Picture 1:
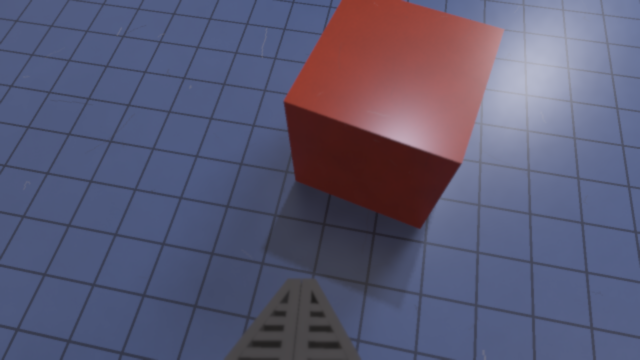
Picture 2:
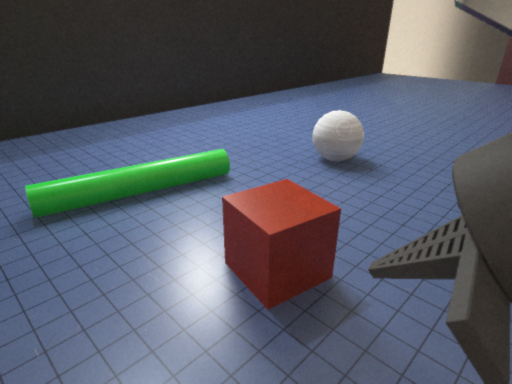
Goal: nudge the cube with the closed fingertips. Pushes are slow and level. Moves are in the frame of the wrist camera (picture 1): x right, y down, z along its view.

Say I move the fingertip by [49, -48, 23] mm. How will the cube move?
It slides, and turns counterclockwise by about 20° (seen from above).

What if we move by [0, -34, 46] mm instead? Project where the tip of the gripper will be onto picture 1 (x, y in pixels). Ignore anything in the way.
[307, 165]

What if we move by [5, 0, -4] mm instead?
[320, 291]

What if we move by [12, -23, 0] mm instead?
[347, 201]

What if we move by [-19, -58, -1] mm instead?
[230, 71]
